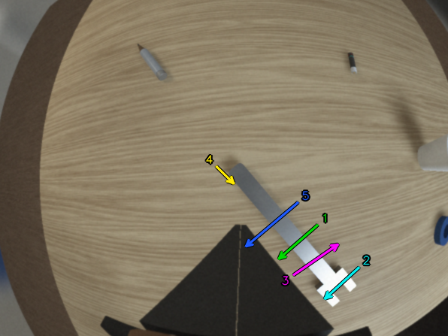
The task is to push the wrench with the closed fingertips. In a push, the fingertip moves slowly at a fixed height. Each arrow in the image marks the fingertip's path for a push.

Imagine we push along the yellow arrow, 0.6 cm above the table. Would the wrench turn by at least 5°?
No.
